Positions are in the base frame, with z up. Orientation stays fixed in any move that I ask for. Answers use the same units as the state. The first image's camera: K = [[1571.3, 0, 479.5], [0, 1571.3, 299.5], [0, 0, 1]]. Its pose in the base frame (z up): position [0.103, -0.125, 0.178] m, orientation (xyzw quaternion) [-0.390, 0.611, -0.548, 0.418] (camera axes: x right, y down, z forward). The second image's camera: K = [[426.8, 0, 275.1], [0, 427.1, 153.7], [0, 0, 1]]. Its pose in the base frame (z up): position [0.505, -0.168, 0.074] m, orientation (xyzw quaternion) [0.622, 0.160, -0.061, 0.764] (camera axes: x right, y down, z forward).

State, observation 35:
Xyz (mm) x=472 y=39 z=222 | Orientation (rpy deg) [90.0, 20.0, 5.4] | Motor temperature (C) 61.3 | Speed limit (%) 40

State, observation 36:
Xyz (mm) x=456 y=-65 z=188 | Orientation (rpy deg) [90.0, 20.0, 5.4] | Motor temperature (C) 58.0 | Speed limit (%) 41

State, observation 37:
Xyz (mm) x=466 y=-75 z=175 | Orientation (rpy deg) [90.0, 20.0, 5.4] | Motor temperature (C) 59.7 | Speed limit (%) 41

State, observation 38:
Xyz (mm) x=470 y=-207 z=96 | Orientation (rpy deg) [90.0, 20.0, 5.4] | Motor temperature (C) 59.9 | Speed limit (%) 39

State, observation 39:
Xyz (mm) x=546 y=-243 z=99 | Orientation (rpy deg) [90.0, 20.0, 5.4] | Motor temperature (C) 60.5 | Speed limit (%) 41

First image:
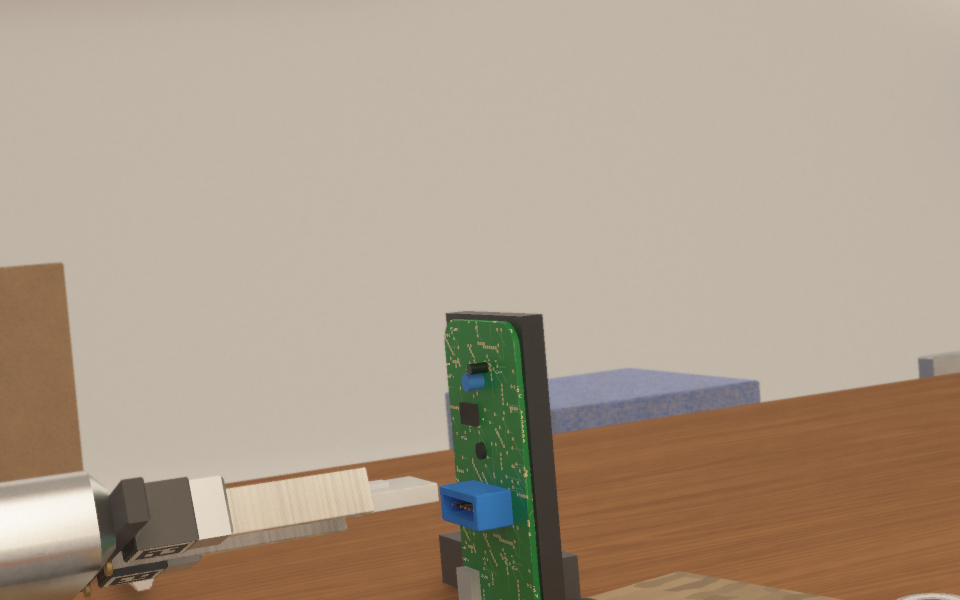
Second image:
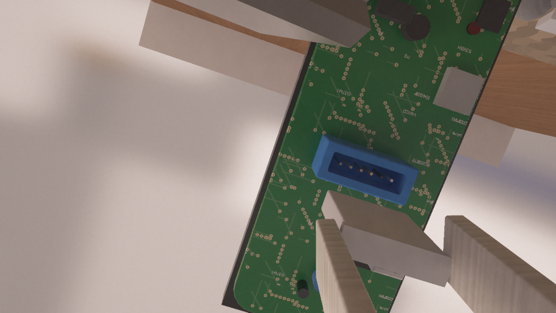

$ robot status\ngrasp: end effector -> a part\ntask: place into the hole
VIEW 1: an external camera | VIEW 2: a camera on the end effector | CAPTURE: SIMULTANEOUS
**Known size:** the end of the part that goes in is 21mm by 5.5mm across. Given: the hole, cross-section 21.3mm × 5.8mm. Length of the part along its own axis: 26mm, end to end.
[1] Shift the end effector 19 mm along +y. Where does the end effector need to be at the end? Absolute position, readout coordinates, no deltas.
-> x=546 y=-224 z=99
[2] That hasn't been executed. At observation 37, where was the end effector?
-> x=466 y=-75 z=175
